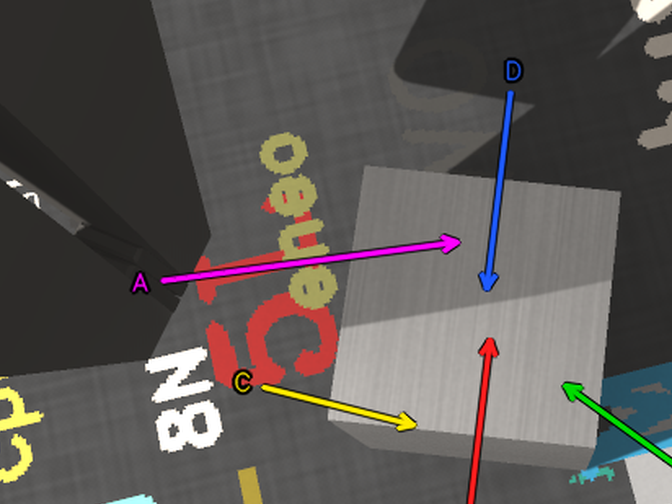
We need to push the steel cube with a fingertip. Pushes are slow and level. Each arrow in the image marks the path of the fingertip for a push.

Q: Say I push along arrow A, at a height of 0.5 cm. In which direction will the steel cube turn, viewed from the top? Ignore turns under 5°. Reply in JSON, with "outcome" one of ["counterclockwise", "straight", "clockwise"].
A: {"outcome": "clockwise"}
